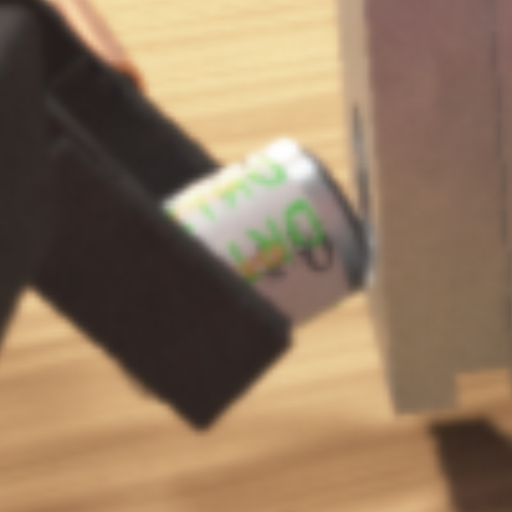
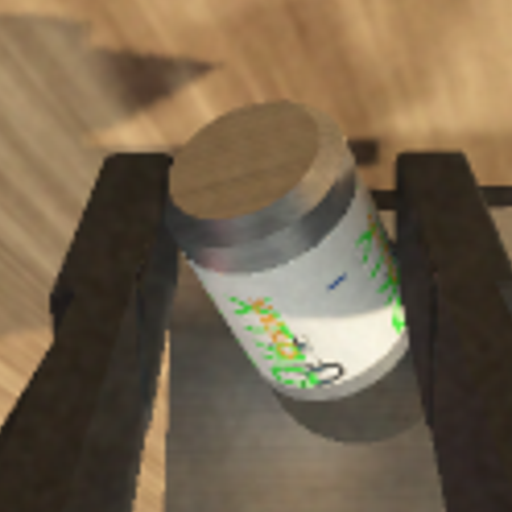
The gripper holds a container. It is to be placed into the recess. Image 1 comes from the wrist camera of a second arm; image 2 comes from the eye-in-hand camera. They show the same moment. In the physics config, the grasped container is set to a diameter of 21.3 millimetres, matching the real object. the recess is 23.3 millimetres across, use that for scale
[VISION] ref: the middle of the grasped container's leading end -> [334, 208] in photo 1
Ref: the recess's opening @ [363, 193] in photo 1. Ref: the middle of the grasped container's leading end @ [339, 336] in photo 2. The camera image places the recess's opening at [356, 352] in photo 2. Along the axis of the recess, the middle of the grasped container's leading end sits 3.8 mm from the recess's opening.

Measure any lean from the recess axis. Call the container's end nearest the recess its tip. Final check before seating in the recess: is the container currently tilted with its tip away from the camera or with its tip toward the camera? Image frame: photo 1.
It is tilted with its tip 12° away from the camera.
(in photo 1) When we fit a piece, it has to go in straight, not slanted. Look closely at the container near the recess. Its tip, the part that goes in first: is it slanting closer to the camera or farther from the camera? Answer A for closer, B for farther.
B
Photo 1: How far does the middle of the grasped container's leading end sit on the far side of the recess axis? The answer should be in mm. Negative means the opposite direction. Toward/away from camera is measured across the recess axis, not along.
-2
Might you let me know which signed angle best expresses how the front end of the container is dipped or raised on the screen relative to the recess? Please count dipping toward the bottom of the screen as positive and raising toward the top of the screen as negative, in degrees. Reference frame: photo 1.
-23°
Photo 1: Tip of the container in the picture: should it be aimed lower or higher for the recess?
lower
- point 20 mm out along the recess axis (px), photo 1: [203, 210]
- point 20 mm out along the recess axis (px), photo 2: [359, 290]
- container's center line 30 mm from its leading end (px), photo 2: [249, 169]
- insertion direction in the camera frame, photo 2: [0.03, 0.47, 0.88]
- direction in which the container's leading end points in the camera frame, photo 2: [0.34, 0.68, 0.65]
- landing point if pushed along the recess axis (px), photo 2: [339, 346]
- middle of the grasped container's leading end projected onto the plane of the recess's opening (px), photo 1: [365, 205]
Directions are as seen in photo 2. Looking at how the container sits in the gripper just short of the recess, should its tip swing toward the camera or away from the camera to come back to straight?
Its tip should swing 17° away from the camera.
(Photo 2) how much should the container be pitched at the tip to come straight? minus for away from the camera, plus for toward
-17°
